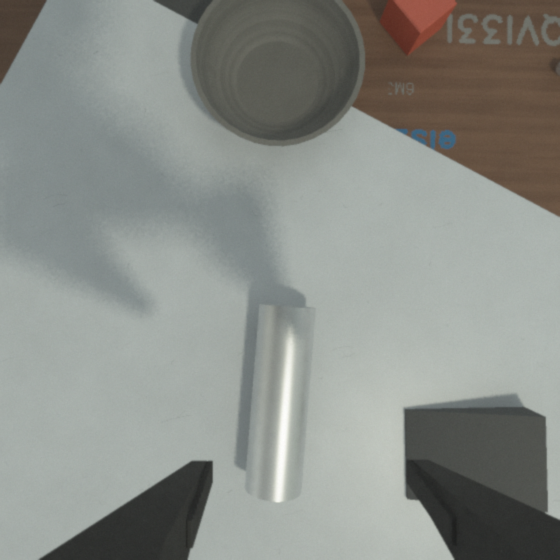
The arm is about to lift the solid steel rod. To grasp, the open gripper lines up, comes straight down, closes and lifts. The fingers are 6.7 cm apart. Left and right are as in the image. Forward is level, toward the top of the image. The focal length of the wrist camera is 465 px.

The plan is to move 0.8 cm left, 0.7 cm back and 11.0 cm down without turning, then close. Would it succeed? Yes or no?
Yes

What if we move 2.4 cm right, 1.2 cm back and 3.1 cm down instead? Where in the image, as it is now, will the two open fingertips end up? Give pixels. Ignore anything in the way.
[281, 471] and [442, 470]

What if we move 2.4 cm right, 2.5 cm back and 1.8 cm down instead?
[282, 518] and [454, 516]

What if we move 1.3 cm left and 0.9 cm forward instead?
[174, 445] and [367, 444]

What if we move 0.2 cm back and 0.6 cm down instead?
[215, 470] and [400, 469]
